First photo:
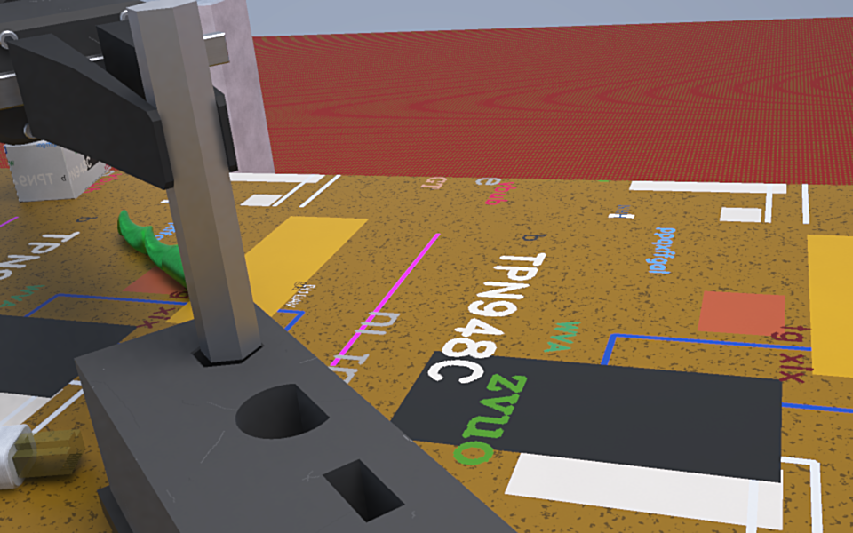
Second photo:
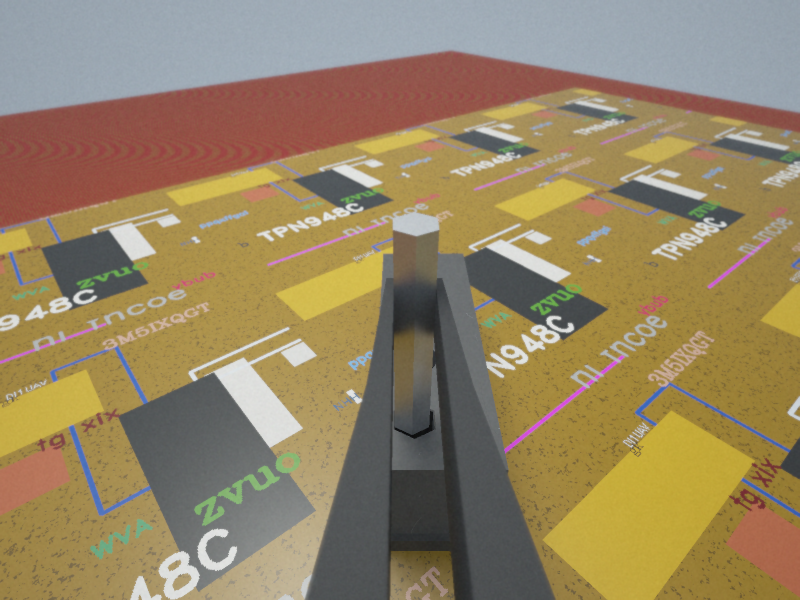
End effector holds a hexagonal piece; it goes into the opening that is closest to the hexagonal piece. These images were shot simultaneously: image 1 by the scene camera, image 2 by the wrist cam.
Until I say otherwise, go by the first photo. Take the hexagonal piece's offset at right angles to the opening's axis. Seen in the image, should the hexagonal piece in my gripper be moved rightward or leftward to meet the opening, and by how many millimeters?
Leftward, 0.9 mm
